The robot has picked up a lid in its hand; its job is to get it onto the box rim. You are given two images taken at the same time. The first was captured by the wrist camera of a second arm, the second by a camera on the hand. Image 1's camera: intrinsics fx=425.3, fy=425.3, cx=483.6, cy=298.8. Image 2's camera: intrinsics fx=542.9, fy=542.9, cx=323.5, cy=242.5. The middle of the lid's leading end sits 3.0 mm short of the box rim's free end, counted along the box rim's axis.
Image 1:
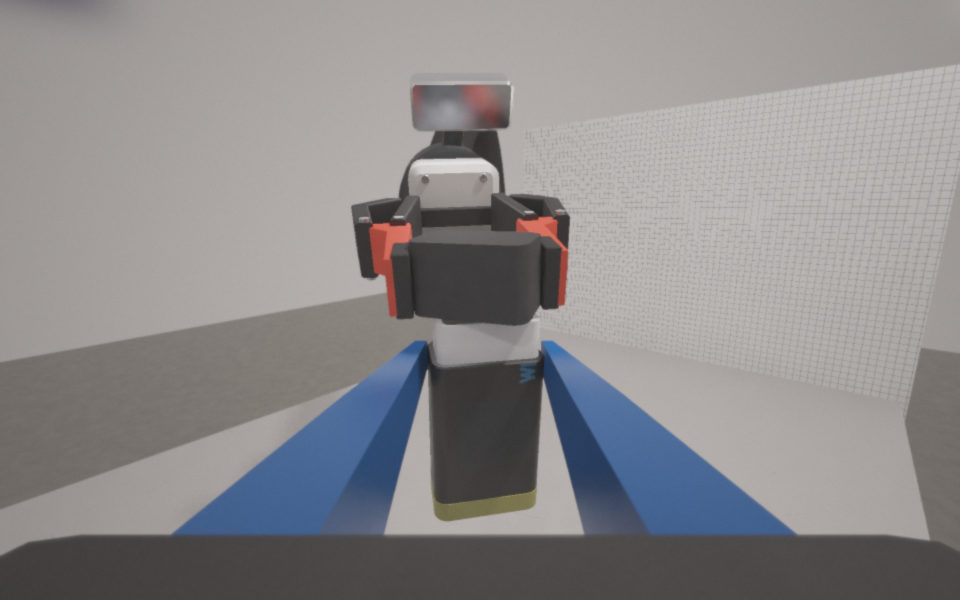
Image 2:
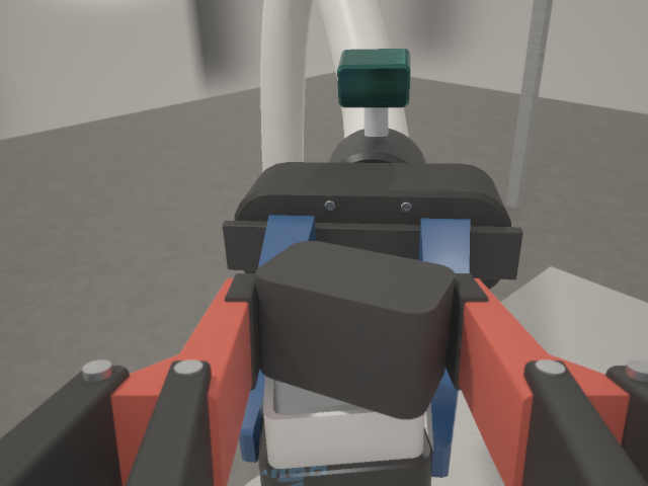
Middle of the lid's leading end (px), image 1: (478, 309)
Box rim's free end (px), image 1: (484, 313)
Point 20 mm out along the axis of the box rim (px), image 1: (485, 263)
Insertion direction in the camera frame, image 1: [-0.01, 0.95, 0.30]
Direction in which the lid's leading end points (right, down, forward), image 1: [0.03, 0.95, 0.31]
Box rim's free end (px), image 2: (341, 384)
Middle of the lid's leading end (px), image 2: (352, 368)
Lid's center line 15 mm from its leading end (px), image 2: (353, 317)
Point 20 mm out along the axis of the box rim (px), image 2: (339, 316)
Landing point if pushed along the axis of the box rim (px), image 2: (352, 377)
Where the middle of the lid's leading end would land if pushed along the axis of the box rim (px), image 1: (477, 316)
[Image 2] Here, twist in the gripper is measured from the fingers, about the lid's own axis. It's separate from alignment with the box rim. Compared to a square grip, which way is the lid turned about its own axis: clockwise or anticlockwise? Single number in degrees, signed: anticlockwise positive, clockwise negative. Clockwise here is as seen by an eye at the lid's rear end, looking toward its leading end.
-26
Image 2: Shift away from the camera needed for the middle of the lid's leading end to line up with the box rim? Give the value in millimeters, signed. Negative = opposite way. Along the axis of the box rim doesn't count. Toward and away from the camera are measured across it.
-3.0
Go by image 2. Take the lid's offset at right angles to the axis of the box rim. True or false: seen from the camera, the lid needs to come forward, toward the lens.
True
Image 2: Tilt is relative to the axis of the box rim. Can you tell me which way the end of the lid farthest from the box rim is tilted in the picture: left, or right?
Right
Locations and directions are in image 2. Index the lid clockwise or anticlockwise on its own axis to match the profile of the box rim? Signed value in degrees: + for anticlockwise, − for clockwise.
30
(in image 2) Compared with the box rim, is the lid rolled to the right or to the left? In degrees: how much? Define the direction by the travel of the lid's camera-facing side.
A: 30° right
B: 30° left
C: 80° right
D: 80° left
B
